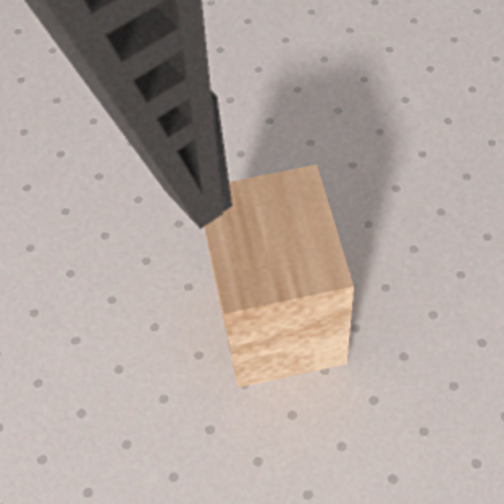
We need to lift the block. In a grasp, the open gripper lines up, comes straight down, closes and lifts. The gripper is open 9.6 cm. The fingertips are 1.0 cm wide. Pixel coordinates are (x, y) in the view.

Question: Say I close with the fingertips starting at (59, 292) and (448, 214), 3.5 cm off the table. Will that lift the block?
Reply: Yes.
